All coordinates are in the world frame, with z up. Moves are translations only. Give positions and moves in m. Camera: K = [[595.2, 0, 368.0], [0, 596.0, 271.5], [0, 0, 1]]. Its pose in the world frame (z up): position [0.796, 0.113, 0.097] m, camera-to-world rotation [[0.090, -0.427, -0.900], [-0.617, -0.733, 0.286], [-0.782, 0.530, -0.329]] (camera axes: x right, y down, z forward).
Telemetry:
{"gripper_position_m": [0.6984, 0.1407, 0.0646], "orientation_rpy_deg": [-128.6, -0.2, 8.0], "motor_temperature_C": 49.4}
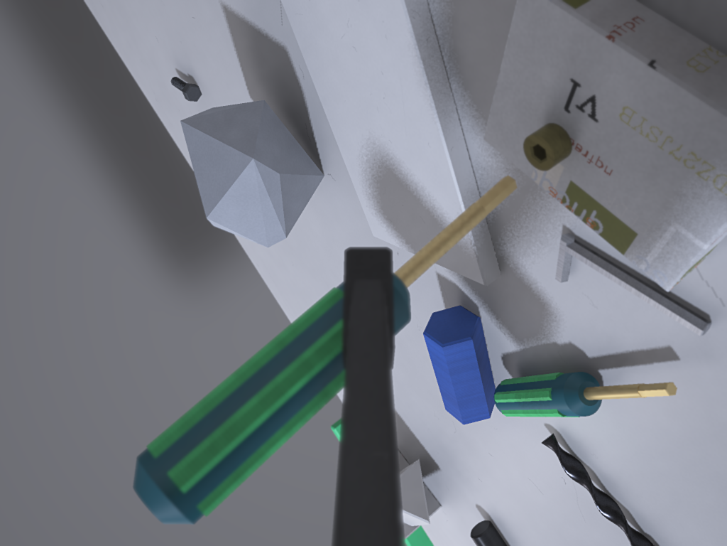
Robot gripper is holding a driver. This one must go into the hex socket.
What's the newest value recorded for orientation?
[-128.6, -0.2, 8.0]

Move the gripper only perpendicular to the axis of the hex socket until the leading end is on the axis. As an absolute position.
[0.7006, 0.1418, 0.0646]
